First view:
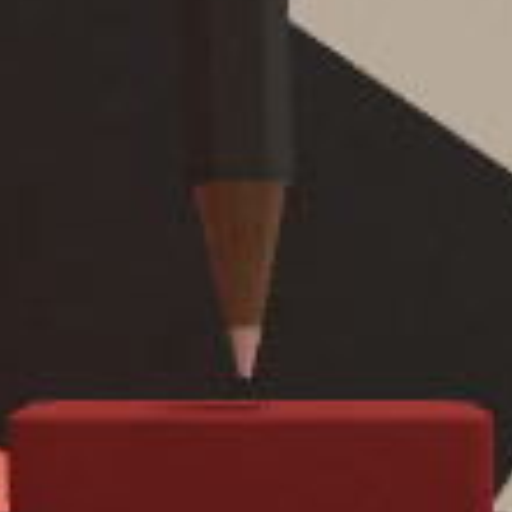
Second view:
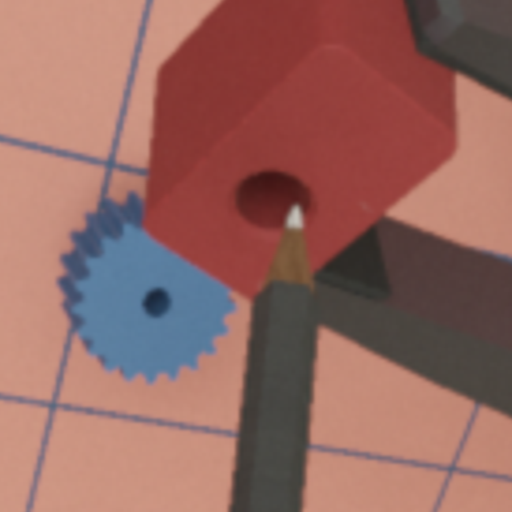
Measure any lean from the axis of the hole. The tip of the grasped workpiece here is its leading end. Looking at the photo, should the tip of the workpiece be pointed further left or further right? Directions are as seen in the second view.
It should be pointed further left.
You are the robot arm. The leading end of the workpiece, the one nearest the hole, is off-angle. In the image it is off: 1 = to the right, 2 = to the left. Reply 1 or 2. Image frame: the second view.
1
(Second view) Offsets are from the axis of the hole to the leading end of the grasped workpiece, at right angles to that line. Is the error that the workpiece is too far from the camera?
No
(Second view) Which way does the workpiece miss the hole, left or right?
right
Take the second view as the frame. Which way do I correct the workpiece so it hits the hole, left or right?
left
